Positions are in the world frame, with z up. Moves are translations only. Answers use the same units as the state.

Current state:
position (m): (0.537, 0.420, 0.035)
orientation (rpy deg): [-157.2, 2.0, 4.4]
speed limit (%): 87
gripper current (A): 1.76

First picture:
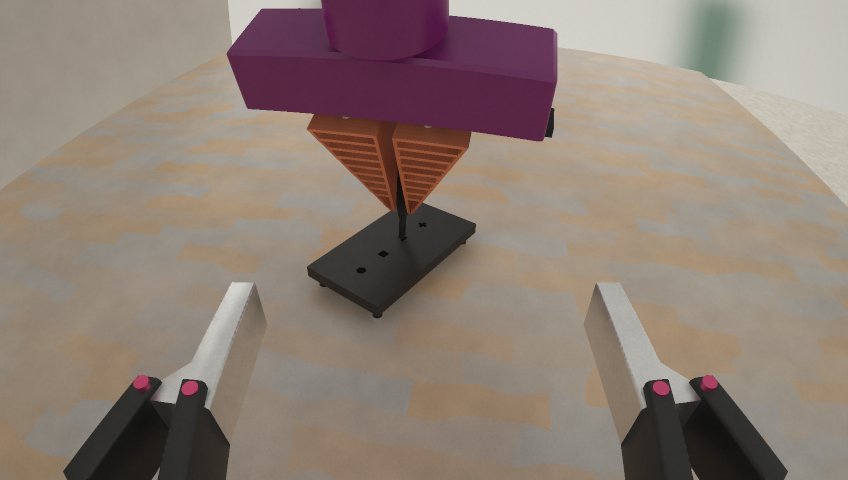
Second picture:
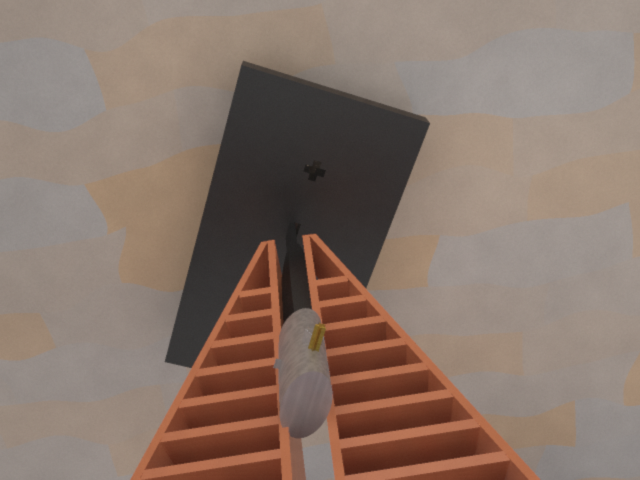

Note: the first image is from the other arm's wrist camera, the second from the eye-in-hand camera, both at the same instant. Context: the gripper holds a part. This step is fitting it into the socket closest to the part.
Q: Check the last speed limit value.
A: 87%
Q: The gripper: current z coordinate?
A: 0.035
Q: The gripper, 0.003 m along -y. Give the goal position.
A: (0.537, 0.417, 0.035)
